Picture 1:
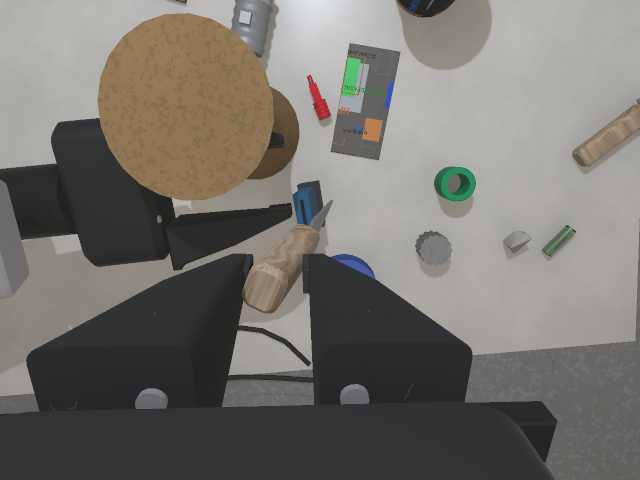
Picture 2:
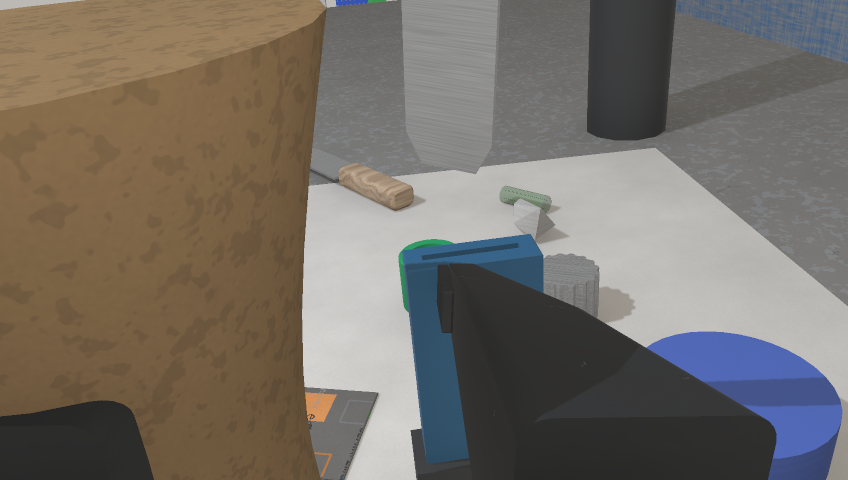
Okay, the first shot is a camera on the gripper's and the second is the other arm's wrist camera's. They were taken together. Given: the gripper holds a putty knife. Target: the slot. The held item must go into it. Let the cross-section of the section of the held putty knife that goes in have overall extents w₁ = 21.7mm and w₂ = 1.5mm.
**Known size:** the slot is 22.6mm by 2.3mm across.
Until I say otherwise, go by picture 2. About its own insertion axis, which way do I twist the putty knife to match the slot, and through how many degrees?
Counterclockwise, through 33 degrees.
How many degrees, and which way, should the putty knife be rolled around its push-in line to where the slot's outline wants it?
33° counterclockwise.
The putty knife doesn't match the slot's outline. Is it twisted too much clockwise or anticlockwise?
clockwise
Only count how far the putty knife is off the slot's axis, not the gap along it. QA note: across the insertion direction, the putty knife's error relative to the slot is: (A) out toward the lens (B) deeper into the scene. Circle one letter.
B
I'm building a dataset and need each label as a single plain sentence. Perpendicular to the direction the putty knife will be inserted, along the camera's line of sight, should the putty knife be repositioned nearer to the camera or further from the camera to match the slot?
It should be repositioned nearer to the camera.
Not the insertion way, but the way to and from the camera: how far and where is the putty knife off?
15.8 mm too far from the camera
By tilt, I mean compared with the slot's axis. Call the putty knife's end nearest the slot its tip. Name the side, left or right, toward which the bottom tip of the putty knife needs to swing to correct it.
right
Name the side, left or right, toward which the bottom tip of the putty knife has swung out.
left
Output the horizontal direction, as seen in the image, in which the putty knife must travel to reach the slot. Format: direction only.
right
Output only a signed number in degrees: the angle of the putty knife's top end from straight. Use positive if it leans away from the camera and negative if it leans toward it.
-8
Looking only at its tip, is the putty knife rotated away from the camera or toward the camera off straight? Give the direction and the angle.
Away from the camera, 8°
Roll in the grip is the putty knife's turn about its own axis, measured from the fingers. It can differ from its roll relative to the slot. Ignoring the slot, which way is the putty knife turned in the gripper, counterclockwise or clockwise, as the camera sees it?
It's turned clockwise in the gripper.
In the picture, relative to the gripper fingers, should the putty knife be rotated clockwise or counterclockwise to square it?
It should be rotated counterclockwise.
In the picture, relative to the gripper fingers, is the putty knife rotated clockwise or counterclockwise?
It's rotated clockwise.
